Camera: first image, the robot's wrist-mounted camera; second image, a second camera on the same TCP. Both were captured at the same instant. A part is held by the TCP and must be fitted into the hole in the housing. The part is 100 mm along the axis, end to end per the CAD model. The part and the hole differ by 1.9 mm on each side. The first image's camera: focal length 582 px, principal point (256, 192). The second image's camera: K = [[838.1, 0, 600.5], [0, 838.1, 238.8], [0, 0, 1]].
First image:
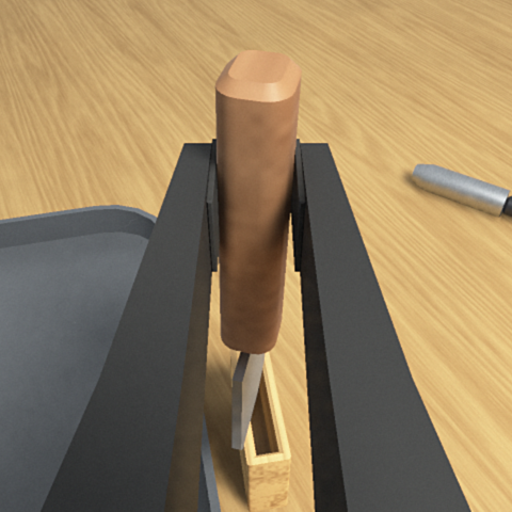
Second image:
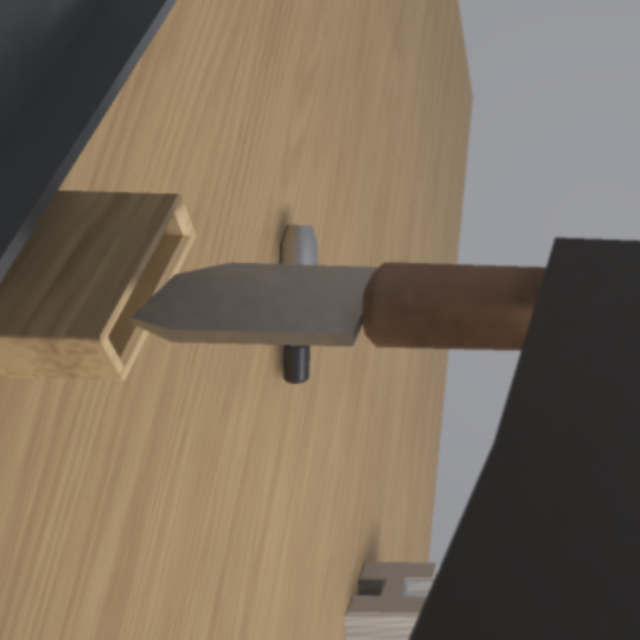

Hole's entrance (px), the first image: (258, 399)
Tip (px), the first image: (248, 417)
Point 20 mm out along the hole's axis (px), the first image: (258, 356)
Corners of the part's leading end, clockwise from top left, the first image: (254, 389), (258, 389), (243, 448), (238, 447)
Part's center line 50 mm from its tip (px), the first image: (253, 286)
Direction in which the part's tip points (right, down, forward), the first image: [-0.02, 0.78, 0.62]
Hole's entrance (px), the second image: (153, 281)
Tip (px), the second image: (154, 297)
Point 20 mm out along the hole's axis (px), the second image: (268, 284)
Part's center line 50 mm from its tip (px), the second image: (454, 306)
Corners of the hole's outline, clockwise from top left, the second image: (178, 211), (188, 235), (124, 359), (111, 336)
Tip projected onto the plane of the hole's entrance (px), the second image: (130, 297)
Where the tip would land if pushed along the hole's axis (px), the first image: (249, 424)

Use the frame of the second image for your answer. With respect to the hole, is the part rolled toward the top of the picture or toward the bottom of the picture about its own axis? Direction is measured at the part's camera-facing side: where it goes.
Up

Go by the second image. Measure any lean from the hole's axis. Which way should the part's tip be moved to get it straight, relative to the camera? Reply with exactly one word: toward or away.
away

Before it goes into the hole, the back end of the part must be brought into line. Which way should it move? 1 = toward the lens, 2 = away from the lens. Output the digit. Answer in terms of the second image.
1

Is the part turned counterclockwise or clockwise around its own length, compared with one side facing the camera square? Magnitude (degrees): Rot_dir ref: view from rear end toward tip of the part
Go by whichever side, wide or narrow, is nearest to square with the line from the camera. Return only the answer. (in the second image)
Counterclockwise, 26°

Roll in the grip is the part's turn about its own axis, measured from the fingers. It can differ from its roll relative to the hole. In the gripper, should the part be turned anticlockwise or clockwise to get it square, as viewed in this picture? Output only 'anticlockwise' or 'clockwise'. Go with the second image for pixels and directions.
anticlockwise

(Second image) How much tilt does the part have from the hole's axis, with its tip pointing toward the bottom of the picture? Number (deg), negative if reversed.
0

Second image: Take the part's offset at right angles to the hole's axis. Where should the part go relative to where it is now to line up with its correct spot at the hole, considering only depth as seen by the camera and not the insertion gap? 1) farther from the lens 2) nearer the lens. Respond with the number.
1

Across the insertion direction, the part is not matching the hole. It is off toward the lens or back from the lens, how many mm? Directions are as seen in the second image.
Toward the lens, 7.4 mm.

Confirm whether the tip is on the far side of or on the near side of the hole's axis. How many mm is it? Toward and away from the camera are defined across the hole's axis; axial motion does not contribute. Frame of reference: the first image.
Near side, 7.5 mm

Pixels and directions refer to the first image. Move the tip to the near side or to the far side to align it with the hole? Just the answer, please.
Far side

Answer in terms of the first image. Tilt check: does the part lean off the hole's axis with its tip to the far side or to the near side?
Near side

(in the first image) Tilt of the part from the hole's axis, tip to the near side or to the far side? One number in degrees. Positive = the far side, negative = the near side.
-2
